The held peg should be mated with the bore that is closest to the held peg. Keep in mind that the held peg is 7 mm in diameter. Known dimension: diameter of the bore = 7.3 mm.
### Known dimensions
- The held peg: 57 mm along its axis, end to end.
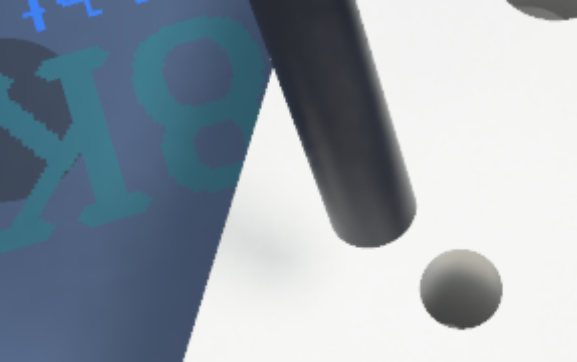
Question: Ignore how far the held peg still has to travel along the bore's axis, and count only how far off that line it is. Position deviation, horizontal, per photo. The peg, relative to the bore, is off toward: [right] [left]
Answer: Left
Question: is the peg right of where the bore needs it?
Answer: no
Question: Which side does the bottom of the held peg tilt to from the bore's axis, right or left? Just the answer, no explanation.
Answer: Right
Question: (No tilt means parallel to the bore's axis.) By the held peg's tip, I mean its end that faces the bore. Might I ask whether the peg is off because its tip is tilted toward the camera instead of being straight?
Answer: Yes
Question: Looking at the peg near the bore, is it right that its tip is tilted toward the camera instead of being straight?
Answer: Yes
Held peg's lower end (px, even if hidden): (374, 215)
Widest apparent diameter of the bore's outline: 83 px
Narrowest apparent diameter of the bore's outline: 80 px
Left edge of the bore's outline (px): (420, 282)
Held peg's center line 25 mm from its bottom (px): (308, 18)
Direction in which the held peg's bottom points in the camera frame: [0.21, 0.47, 0.86]
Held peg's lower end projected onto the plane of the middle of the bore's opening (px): (369, 278)
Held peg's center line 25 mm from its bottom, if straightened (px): (384, 107)
